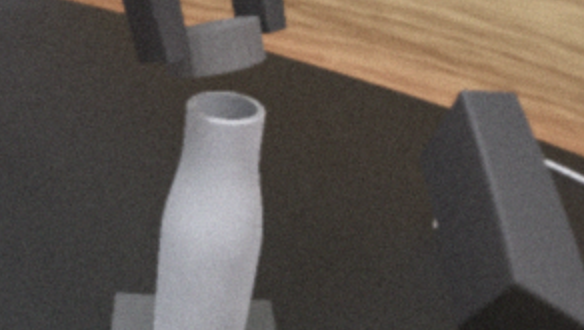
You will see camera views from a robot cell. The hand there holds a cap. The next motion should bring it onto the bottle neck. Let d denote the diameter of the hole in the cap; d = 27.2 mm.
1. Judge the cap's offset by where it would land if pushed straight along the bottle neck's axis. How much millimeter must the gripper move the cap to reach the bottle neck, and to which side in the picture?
4.4 mm to the right
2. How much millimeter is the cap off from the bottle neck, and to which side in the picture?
4.4 mm to the left
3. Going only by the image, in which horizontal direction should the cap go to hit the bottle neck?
Rightward
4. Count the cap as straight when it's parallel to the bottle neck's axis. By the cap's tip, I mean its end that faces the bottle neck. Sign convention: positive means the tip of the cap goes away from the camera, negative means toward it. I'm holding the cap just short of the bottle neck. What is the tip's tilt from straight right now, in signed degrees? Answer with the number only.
-10
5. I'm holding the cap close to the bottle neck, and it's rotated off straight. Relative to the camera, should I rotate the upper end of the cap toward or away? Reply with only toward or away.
toward
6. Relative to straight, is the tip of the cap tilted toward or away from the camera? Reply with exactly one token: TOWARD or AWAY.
TOWARD
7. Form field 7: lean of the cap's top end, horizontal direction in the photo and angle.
Left, 16°
